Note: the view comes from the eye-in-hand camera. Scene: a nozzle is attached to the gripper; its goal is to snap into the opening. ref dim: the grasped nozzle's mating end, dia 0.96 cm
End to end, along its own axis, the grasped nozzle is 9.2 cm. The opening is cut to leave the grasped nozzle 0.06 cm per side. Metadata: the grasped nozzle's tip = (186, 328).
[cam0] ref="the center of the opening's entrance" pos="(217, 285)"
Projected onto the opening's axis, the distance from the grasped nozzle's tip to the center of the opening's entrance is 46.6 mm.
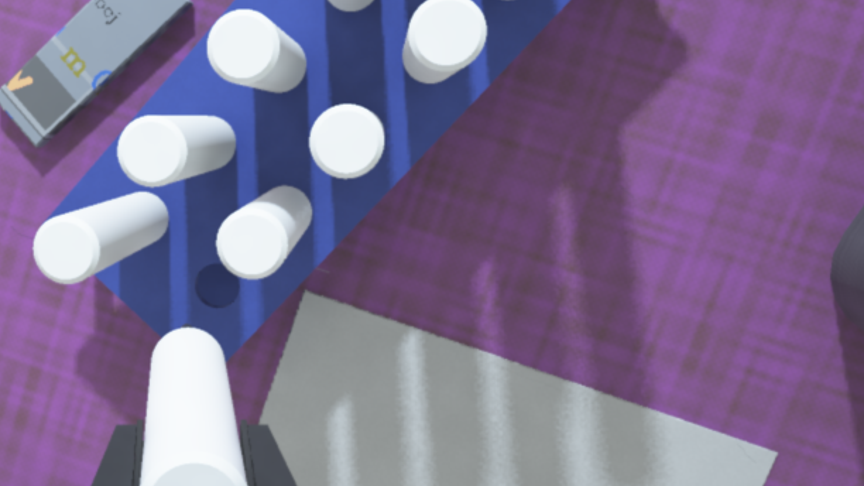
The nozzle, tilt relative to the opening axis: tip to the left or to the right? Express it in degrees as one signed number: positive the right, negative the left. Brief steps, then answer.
Tip at (186, 328)
50 mm back along its center line: (189, 400)
If it were straight, that would be at (126, 392)
The difference has a component of 62.2 px to the right
At about 6.53 px/mm, that's 62.2 / 6.53 = 9.5 mm
Its back end leans asin(9.5 / 50) = 11° that way, so its tip points to the left
Answer: -11

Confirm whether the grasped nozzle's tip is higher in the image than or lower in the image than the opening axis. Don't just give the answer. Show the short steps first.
Tip at (186, 328), opening at (217, 285)
Gap along the axis ≈ 46.6 mm
Pushed straight in, it lands at (221, 290)
Its miss has a component of 4.7 px toward the bottom of the picture
Scale that way ≈ 4.15 px/mm
Offset = 4.7 / 4.15 = 1.1 mm
Answer: Lower

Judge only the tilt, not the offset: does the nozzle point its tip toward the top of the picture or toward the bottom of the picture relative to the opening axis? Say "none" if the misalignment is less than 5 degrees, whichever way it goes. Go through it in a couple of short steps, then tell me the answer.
Tip at (186, 328)
50 mm back along its center line: (189, 400)
If it were straight, that would be at (126, 392)
The difference has a component of 7.1 px toward the bottom of the picture
At about 6.5 px/mm, that's 7.1 / 6.5 = 1.1 mm
Its back end leans asin(1.1 / 50) = 1° that way, so its tip points toward the top of the picture
Answer: none
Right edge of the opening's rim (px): (239, 286)
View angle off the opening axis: 13 degrees
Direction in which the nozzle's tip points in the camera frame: [0.00, -0.16, 0.99]
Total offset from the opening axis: 1.6 mm
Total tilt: 11 degrees
